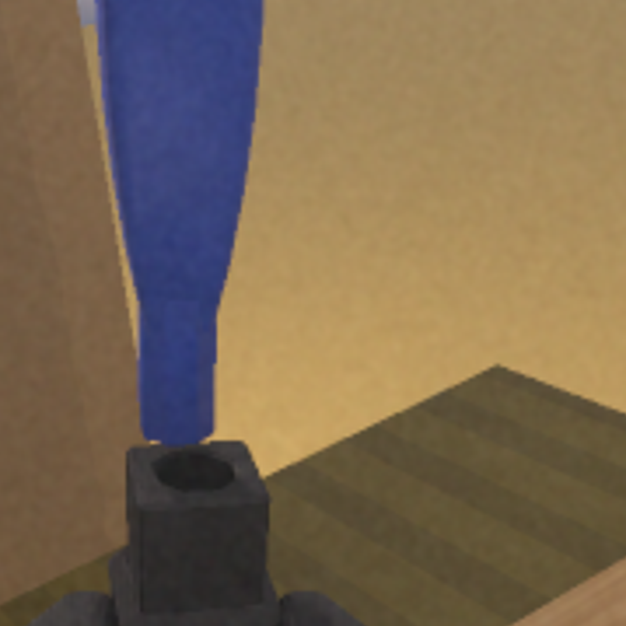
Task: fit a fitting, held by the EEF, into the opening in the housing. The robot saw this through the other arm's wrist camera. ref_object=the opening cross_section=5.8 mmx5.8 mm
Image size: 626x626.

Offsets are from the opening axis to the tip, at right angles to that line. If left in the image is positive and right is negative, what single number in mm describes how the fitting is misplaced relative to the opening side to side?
+1.4 mm
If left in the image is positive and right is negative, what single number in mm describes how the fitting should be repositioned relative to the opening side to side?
-1.4 mm
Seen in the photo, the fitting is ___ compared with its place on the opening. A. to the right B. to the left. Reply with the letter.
B
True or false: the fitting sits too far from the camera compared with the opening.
True
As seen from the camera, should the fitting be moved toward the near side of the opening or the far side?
near
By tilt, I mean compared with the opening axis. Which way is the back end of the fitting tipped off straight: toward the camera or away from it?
The back end is tipped away from the camera.
